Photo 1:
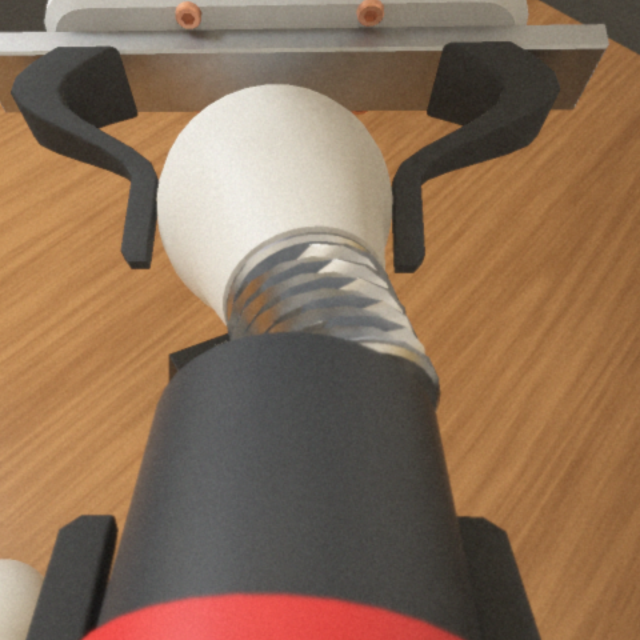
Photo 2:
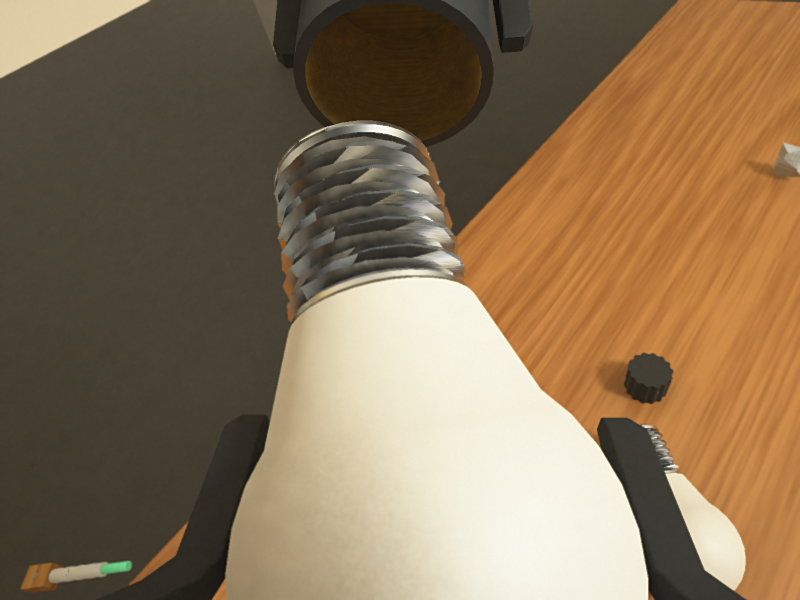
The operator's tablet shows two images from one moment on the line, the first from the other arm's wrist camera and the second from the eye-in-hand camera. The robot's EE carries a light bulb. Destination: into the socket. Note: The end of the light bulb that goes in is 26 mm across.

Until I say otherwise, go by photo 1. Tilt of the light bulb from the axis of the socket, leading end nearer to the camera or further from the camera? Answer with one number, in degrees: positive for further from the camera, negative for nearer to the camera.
+3.1
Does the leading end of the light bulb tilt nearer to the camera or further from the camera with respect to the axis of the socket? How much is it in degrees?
further, 3.1°
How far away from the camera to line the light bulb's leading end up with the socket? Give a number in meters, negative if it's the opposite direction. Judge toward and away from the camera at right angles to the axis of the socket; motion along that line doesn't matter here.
-0.0081
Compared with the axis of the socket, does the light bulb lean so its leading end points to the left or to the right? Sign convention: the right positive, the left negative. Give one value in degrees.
+12.6
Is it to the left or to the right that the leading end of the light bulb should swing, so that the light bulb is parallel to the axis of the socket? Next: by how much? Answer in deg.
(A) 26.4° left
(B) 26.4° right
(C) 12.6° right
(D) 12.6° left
D
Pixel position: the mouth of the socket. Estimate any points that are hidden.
(293, 443)
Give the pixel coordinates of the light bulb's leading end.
(347, 421)
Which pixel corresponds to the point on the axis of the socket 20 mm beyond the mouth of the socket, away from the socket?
(297, 329)
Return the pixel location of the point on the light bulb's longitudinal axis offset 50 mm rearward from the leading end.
(277, 221)
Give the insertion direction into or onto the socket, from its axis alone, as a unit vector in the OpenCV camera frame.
[-0.07, 0.65, -0.76]
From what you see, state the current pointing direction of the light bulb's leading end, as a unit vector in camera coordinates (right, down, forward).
[0.15, 0.67, -0.73]
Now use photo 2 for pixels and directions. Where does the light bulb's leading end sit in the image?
(354, 177)
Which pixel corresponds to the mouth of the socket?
(393, 85)
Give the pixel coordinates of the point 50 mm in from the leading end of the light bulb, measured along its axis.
(423, 511)
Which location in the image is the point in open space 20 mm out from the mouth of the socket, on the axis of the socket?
(390, 195)
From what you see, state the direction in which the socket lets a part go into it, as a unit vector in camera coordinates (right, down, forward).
[0.02, -0.93, 0.38]
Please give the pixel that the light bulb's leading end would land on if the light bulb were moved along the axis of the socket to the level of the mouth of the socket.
(357, 122)
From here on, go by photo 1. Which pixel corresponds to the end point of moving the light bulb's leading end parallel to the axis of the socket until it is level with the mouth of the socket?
(350, 491)
